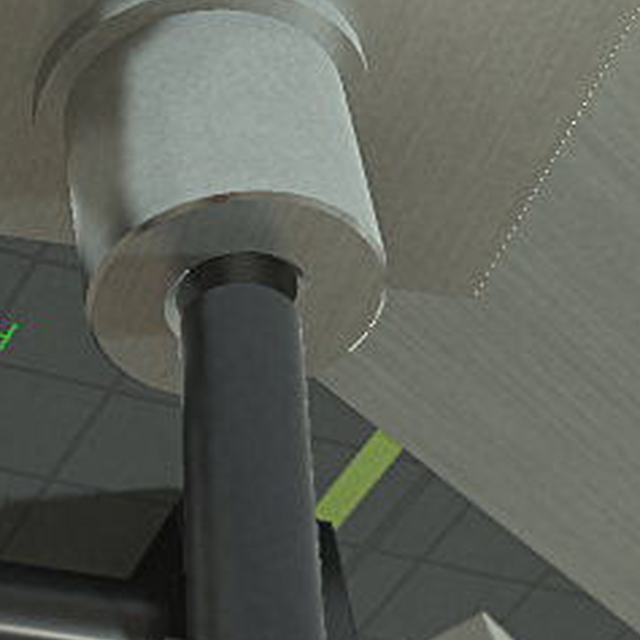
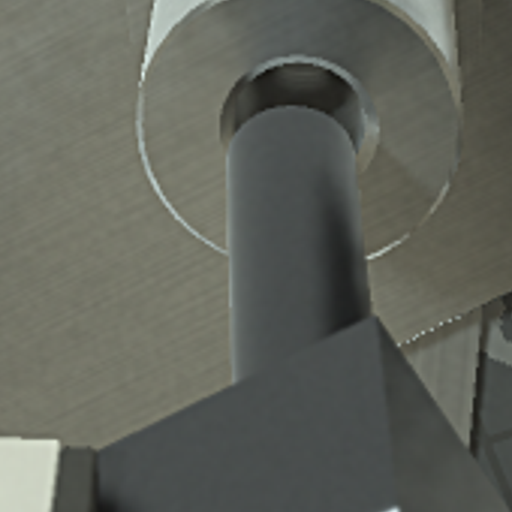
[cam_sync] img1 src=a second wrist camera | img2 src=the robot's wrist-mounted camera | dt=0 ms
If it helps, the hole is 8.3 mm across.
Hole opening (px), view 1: [238, 302]
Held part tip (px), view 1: [240, 325]
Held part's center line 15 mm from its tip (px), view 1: [249, 507]
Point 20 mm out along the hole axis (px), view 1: [283, 548]
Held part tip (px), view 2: [290, 162]
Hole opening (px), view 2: [298, 128]
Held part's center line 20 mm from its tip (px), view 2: [304, 359]
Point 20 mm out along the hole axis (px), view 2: [292, 291]
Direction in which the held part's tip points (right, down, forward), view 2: [0.02, -0.37, 0.93]
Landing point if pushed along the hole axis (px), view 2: [291, 141]
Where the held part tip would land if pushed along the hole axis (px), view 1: [234, 293]

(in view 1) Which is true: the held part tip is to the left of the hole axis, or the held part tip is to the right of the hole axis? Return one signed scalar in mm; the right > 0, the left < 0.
0

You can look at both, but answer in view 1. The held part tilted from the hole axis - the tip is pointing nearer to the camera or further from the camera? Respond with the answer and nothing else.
Further

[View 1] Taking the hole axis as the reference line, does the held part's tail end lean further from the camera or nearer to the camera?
Nearer

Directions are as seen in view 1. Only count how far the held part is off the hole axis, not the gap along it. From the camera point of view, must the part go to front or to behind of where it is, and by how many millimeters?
To behind, 1 mm

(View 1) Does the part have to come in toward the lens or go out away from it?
out

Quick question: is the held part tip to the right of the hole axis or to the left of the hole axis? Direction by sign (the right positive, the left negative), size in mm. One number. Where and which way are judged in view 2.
0

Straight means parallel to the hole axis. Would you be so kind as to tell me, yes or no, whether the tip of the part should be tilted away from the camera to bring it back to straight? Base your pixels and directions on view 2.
Yes

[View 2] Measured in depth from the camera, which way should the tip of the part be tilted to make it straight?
Away from the camera
